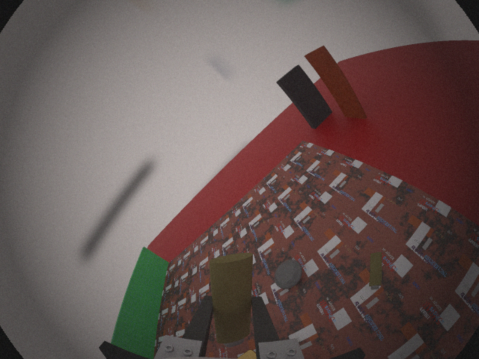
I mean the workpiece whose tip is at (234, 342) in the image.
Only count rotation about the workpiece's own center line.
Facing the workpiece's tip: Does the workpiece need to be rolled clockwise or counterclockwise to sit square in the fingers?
Counterclockwise
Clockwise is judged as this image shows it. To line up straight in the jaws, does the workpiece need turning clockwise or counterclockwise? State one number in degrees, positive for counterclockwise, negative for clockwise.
-26
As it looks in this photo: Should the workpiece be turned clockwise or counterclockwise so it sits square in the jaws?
Clockwise
